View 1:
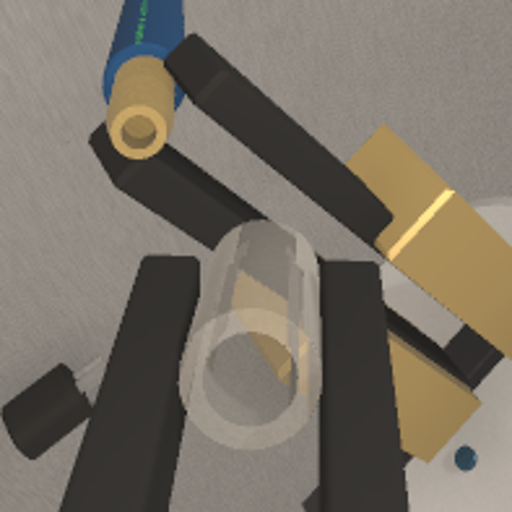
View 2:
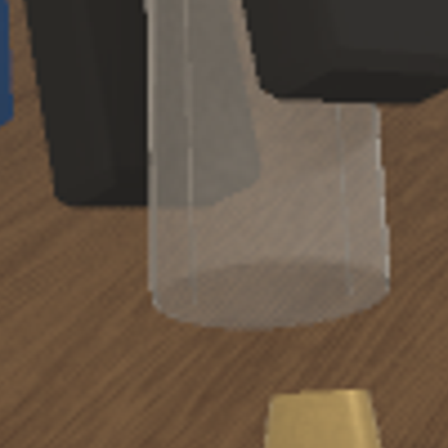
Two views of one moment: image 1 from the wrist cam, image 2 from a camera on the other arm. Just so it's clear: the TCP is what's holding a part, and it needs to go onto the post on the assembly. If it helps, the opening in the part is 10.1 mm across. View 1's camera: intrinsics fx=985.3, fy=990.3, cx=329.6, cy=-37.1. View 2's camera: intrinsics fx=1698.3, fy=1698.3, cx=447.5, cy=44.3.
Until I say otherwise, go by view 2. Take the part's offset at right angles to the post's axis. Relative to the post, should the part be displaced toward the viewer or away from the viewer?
Away from the viewer
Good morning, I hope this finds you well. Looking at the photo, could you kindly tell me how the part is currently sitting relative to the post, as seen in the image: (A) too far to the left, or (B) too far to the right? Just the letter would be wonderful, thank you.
A
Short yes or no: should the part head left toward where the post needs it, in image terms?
No
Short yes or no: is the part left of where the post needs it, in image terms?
Yes
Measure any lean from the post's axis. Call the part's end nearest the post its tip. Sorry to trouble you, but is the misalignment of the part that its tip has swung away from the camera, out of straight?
No
